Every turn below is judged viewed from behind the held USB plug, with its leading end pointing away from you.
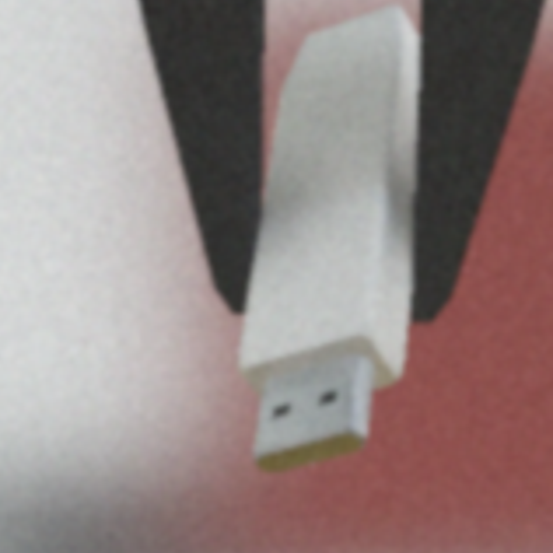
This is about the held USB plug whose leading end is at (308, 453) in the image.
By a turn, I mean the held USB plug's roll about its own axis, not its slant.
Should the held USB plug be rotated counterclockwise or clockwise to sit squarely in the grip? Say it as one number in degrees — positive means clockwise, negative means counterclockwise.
-25.5
